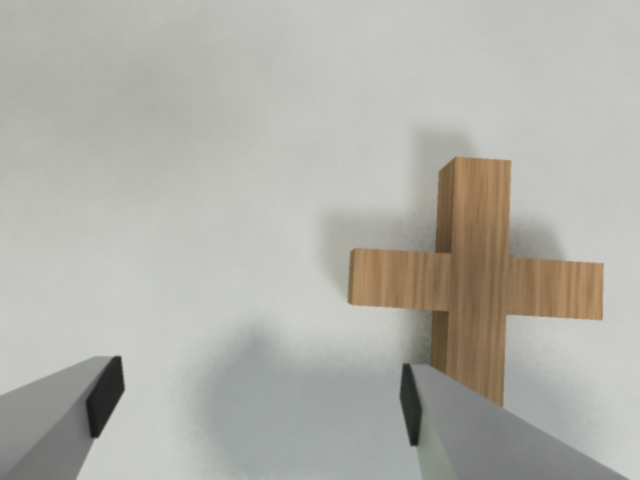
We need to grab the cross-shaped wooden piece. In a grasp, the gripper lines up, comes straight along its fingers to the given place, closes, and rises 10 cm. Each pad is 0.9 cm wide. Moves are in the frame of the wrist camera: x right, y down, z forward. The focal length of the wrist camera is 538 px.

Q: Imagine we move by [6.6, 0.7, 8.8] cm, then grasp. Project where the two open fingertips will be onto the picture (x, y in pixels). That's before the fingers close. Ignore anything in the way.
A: [383, 334] and [540, 339]

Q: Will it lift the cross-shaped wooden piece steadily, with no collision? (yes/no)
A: yes

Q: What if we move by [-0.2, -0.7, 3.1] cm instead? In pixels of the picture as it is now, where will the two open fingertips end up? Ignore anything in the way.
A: [157, 320] and [375, 326]
